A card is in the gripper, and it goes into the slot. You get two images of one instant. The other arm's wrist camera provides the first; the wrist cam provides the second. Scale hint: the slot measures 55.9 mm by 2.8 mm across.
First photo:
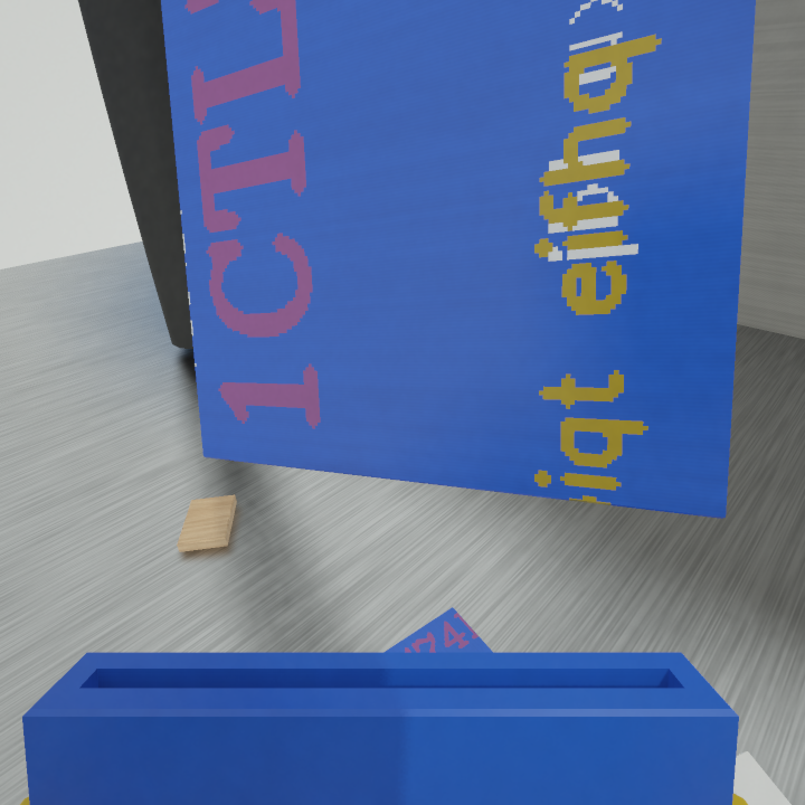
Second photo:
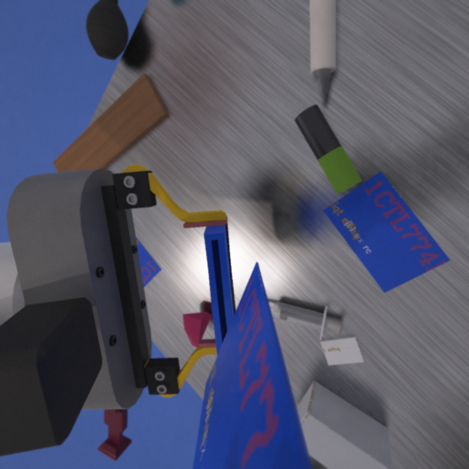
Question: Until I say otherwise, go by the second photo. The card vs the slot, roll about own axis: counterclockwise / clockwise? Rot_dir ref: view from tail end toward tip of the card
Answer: Clockwise
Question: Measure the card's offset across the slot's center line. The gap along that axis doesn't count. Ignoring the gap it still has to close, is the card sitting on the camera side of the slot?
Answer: No
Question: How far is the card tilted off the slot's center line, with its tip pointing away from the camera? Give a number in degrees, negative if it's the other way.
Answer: +2
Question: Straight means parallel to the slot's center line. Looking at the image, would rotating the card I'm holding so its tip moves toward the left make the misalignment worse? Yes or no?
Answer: No
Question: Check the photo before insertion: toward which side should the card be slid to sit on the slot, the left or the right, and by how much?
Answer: The left, 4.3 mm
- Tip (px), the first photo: (403, 480)
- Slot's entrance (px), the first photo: (382, 678)
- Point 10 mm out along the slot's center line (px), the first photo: (382, 577)
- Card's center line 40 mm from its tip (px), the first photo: (388, 41)
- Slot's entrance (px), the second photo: (220, 300)
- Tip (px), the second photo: (231, 324)
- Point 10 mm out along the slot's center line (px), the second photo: (220, 311)
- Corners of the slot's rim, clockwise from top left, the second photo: (211, 240), (217, 239), (229, 356), (223, 356)
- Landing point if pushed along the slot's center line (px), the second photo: (230, 304)
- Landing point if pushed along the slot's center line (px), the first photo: (403, 651)
